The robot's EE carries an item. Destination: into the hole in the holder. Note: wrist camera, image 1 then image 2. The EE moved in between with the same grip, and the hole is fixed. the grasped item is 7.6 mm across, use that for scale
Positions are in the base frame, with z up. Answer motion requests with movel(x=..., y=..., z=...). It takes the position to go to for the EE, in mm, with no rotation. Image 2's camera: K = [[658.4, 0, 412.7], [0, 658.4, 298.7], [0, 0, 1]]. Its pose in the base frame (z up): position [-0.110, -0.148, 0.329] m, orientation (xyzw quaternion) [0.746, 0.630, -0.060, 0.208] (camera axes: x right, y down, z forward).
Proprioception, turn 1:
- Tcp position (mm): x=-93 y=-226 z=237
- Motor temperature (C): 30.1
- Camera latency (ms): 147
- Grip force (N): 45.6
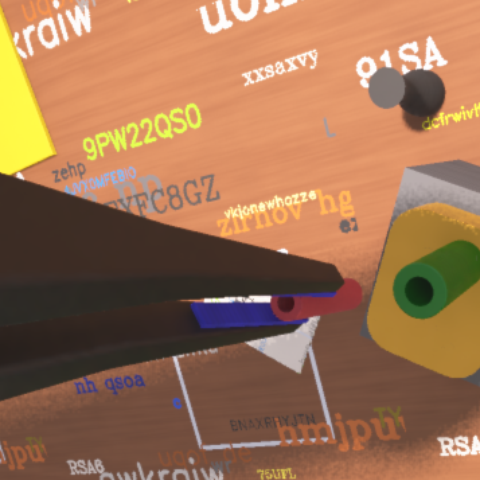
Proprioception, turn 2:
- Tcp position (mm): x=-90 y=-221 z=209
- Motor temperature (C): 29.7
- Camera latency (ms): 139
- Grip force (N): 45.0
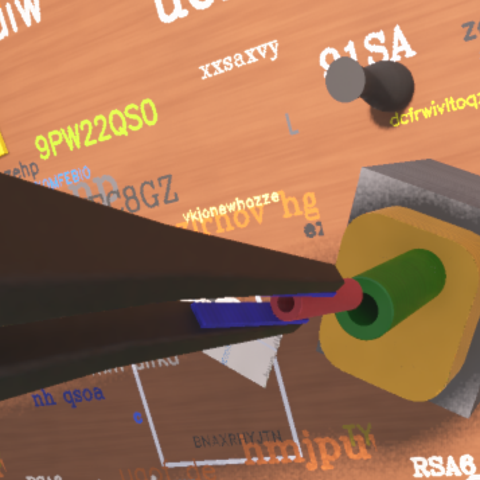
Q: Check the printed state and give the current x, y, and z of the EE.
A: x=-90 y=-221 z=209

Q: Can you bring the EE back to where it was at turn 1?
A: movel(x=-93, y=-226, z=237)

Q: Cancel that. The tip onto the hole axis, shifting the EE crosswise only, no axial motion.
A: movel(x=-84, y=-222, z=209)
